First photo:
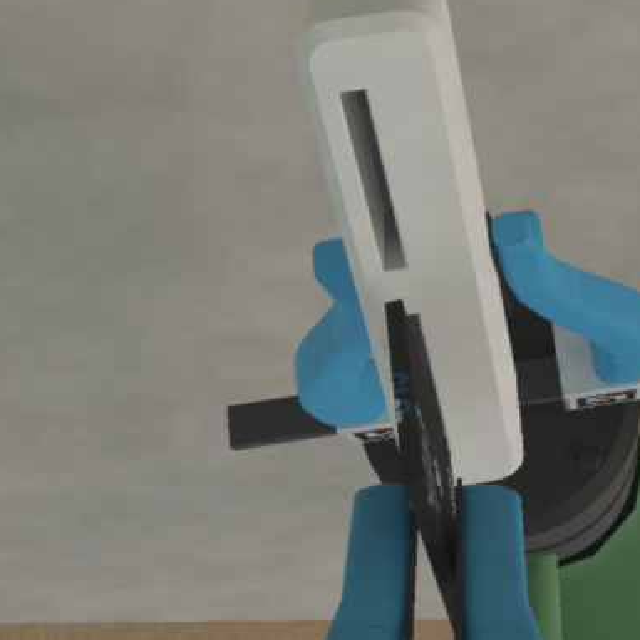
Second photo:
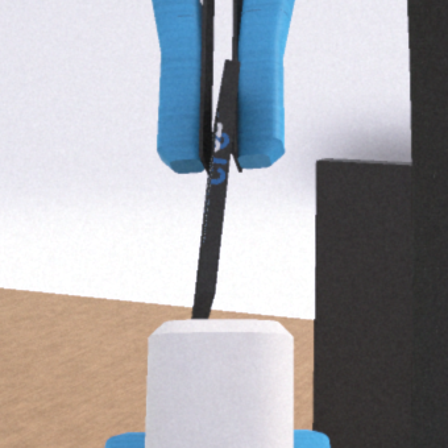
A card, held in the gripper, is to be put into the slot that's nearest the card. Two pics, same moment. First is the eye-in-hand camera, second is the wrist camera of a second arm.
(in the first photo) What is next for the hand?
Tilt the card's tail end 4 degrees left and 6 degrees away from the camera, pivoting on its leading end. Roll it 4 degrees clockwise, as seen from its tail end. Shift the card 0.001 m right and 0.006 m away from the camera. Then slide it straight in.

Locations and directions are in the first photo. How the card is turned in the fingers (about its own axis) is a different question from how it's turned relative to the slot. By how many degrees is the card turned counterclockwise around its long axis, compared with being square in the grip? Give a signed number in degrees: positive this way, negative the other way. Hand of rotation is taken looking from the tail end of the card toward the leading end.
15
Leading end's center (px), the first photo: (418, 378)
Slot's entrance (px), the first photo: (424, 390)
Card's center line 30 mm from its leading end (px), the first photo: (440, 554)
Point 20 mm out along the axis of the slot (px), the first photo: (425, 511)
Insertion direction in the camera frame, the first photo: [-0.11, -0.56, 0.82]
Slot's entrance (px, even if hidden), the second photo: (198, 339)
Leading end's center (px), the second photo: (201, 315)
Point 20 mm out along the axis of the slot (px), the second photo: (202, 186)
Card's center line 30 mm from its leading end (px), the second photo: (224, 109)
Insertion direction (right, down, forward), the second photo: [0.02, 0.97, -0.25]
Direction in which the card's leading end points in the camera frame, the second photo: [-0.06, 0.94, -0.34]
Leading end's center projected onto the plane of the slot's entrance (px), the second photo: (201, 344)
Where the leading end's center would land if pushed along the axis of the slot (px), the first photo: (417, 358)

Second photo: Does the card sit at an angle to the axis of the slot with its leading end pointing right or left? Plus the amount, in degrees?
Left, 5 degrees

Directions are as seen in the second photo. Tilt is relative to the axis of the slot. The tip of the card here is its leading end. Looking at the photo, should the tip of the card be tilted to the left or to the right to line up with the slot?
To the right.

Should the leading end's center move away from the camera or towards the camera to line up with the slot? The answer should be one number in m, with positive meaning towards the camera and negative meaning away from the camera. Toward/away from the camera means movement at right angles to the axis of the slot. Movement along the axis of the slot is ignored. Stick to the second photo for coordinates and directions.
0.006

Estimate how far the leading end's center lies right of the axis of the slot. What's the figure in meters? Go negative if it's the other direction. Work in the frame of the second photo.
0.000

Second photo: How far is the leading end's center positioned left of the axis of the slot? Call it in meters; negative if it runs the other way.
0.000
